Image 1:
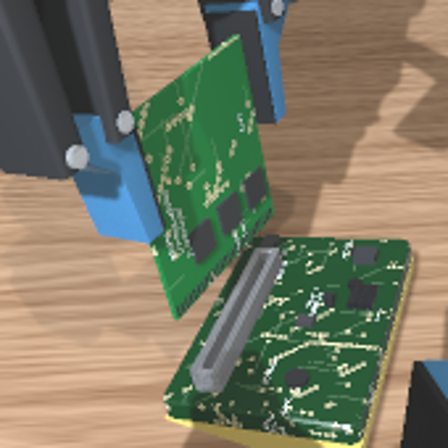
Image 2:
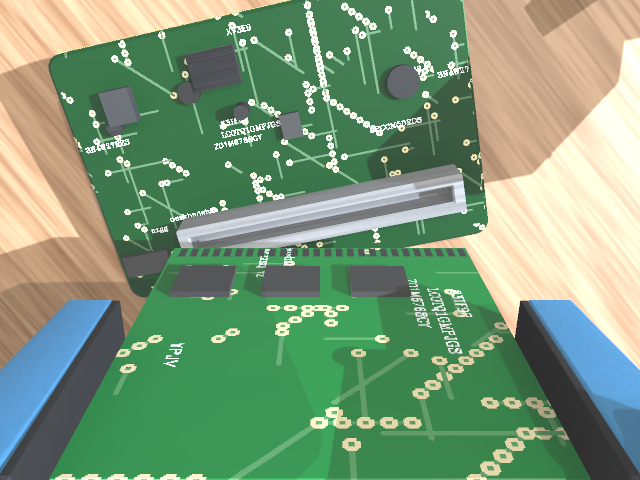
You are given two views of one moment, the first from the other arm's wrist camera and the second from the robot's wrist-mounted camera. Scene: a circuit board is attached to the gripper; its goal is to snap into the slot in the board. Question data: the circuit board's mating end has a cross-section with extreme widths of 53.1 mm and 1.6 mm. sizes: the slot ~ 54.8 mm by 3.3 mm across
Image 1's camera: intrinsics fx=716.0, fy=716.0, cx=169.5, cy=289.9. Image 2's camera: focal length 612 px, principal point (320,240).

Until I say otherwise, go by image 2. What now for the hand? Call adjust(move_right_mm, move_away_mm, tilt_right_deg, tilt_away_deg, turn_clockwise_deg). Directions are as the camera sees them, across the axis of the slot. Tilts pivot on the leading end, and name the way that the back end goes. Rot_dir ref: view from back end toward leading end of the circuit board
adjust(0.1, -0.2, 0, 0, -12)
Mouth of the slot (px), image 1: (238,304)
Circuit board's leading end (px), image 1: (227,263)
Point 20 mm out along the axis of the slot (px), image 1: (224,249)
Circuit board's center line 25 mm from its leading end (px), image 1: (209,188)
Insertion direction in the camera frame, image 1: [0.25, 0.79, 0.57]
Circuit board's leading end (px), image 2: (319,251)
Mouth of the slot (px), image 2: (320,220)
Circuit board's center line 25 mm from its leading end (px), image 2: (319,321)
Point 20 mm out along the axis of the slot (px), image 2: (320,261)
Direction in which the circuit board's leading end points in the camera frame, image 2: [0.00, -0.39, 0.92]
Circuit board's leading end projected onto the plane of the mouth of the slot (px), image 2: (319,221)
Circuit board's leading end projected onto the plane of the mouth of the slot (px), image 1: (237,304)
